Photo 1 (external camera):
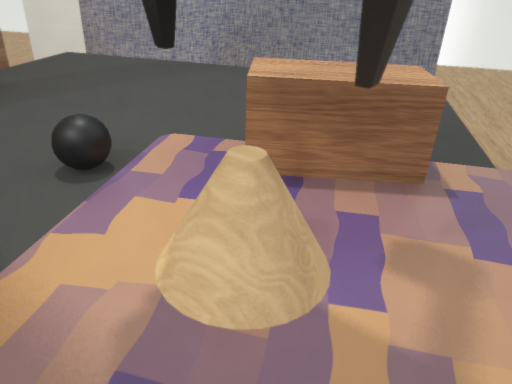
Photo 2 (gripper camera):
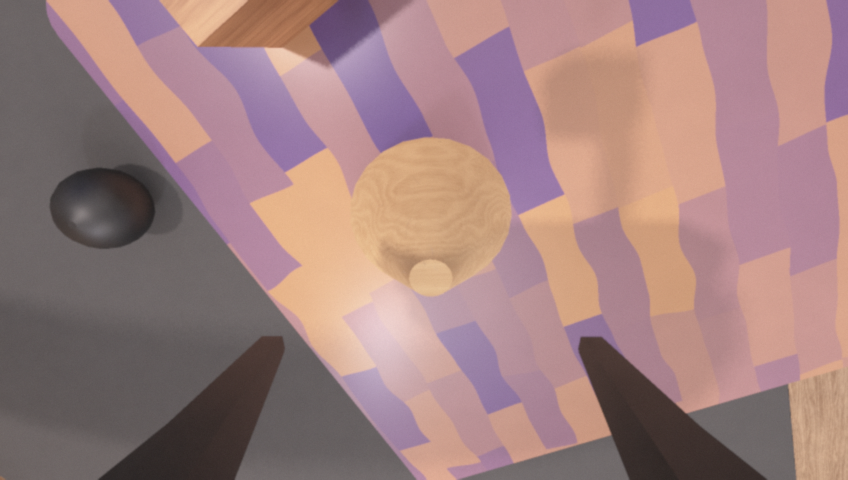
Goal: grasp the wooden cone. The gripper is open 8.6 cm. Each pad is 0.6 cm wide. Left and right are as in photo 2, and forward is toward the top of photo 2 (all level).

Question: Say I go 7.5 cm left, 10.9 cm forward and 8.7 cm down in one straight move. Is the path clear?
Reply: No.
